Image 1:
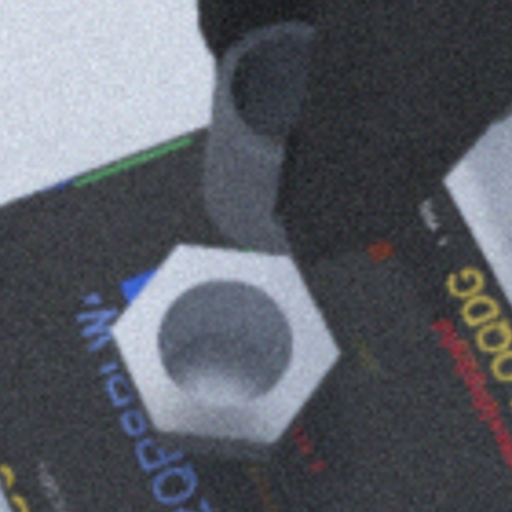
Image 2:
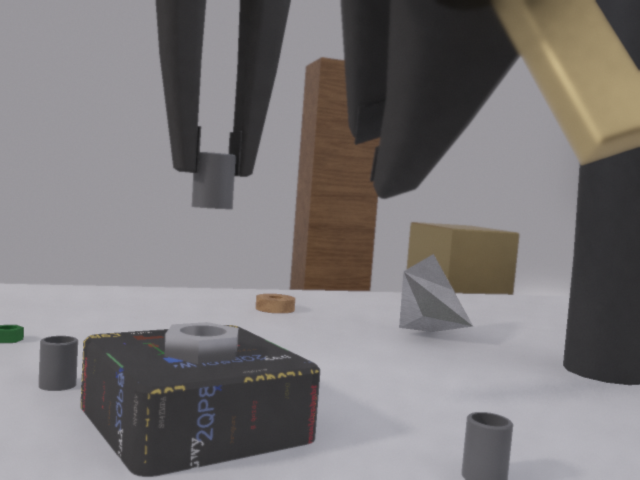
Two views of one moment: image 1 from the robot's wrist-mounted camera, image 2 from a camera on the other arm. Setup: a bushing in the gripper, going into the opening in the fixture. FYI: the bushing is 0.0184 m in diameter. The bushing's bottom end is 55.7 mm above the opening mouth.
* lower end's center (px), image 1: (277, 187)
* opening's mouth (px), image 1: (225, 341)
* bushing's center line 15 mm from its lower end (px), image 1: (288, 130)
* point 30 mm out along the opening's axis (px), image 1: (237, 265)
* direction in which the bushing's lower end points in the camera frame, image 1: [-0.01, 0.36, 0.93]
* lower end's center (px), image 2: (212, 207)
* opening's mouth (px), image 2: (203, 330)
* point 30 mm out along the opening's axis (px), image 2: (207, 265)
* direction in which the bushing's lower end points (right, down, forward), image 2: [-0.07, 1.00, 0.07]
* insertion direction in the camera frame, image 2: [-0.08, 0.99, 0.08]
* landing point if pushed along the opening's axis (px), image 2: (204, 328)
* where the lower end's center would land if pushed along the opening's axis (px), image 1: (247, 345)
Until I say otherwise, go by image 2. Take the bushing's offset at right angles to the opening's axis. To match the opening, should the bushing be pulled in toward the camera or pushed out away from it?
Pulled in
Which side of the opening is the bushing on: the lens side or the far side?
the far side
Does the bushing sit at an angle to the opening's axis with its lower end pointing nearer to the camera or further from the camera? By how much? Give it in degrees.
1° nearer
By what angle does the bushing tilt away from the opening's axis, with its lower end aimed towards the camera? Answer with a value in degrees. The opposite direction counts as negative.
+1
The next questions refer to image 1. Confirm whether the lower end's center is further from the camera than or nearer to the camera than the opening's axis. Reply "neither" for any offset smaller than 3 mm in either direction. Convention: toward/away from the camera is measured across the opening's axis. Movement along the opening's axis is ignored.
neither
